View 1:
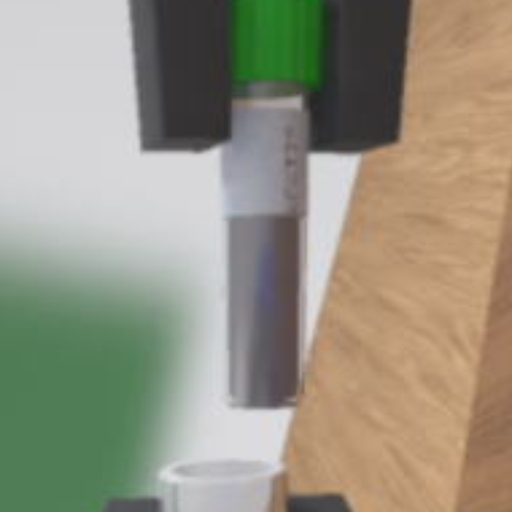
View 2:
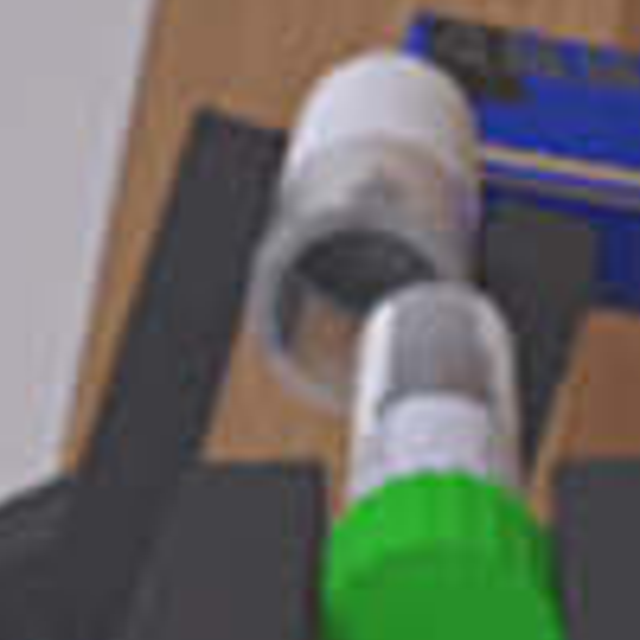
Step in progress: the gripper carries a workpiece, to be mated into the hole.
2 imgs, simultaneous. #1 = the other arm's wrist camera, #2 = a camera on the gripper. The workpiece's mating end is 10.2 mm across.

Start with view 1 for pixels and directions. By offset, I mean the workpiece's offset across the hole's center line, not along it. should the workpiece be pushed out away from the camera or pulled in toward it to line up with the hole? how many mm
pulled in toward the camera, 2 mm

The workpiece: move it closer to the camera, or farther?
Closer

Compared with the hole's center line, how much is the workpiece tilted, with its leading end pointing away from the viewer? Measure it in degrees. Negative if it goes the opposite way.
+0.6

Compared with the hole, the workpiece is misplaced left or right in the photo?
Right

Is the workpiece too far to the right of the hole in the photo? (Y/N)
Y
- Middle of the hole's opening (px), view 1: (222, 468)
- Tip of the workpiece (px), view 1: (263, 404)
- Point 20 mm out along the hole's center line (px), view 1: (217, 305)
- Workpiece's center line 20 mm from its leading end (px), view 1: (263, 236)
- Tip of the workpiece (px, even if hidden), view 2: (436, 350)
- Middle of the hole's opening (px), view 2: (360, 314)
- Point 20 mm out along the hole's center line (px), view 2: (345, 410)
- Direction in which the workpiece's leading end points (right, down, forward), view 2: [0.03, -0.45, 0.89]
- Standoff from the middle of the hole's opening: 8 mm
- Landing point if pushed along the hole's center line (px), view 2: (438, 315)
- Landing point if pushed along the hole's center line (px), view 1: (264, 465)
